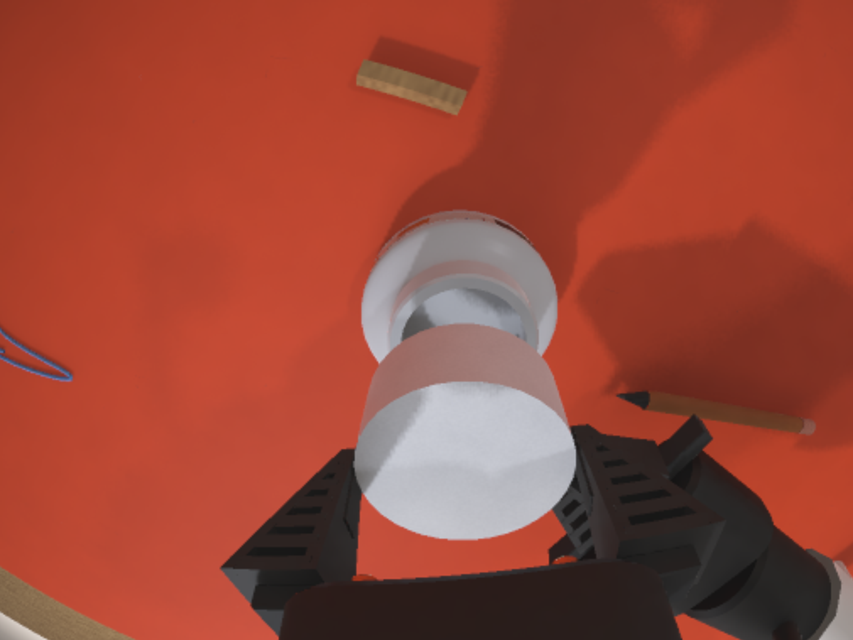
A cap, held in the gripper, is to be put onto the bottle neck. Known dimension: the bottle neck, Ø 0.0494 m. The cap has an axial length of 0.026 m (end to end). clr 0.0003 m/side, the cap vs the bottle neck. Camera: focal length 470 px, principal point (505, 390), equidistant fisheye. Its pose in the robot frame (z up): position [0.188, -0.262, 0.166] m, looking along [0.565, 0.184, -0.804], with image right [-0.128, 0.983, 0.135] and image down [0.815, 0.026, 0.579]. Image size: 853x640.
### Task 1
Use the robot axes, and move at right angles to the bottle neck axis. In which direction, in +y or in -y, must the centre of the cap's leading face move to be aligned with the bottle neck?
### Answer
+y
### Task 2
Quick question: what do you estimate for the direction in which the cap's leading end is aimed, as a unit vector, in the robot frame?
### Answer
[0.00, 0.04, -1.00]
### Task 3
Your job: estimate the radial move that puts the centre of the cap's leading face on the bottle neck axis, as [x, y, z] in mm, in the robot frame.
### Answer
[-6.8, 1.2, 0.0]
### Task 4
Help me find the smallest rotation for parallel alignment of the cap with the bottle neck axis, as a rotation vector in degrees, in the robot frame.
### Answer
[-2, 0, 0]
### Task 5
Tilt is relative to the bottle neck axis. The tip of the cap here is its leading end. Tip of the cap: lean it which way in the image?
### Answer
Left
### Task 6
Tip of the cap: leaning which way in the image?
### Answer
Right
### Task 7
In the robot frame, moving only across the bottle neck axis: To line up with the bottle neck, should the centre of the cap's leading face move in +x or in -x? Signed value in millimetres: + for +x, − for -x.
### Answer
-6.8
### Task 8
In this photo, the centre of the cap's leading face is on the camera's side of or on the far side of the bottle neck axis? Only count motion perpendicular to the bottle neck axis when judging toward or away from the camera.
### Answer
far side
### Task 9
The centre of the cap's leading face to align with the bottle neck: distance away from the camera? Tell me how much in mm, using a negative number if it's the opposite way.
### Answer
-6.5
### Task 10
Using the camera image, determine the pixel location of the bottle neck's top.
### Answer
(463, 346)
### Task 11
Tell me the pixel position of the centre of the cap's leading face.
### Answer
(463, 407)
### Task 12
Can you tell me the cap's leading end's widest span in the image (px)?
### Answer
189 px
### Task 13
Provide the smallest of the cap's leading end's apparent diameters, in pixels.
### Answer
150 px
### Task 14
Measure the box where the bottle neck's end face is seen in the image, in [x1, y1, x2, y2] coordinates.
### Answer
[390, 278, 536, 404]
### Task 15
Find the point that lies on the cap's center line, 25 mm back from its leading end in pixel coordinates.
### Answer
(465, 469)
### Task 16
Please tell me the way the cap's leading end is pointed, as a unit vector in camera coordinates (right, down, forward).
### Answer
[-0.09, -0.58, 0.81]
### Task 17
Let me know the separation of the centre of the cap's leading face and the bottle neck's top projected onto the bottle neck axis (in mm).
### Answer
23.5 mm
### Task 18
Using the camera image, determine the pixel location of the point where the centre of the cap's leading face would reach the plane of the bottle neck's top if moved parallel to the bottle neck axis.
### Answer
(458, 364)
